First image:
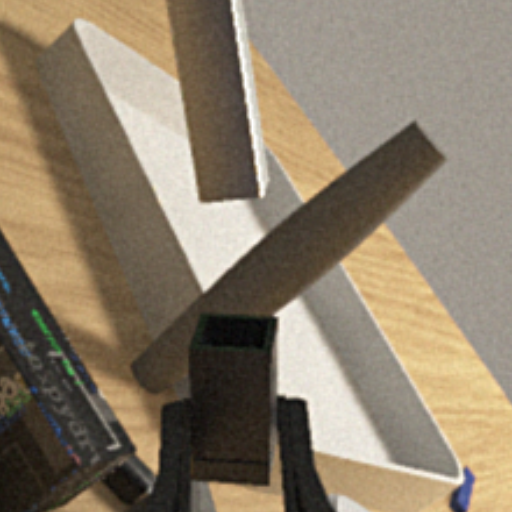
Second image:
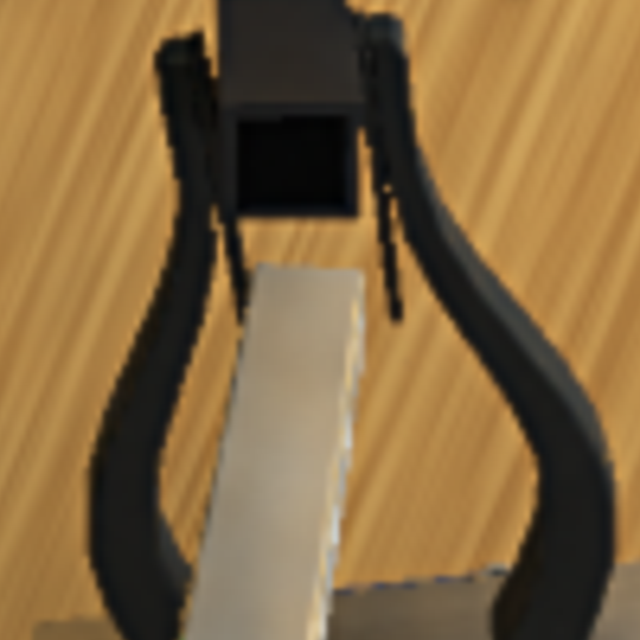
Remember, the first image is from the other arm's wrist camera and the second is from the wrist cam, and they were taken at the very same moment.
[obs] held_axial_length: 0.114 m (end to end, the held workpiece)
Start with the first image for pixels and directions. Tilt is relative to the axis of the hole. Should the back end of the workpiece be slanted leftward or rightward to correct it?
It should be slanted rightward.

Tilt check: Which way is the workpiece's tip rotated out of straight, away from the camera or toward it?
The tip is rotated 3° toward the camera.

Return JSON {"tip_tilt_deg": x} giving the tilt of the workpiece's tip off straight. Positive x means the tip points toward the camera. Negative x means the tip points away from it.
{"tip_tilt_deg": 3}

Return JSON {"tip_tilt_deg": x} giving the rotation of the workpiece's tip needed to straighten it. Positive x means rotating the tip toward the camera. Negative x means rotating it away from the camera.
{"tip_tilt_deg": -3}
